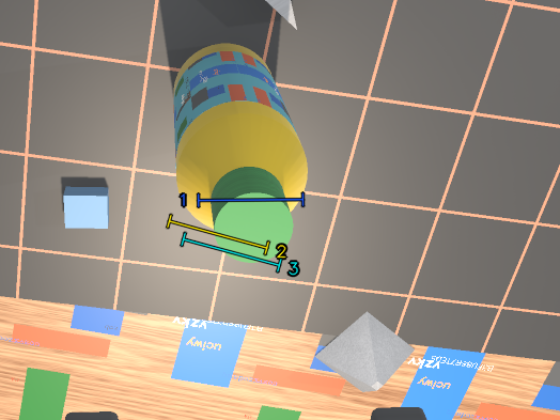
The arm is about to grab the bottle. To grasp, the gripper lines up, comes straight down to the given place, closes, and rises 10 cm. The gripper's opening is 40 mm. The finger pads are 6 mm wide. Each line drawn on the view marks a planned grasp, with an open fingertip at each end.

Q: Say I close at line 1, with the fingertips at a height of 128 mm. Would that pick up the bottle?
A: Yes.
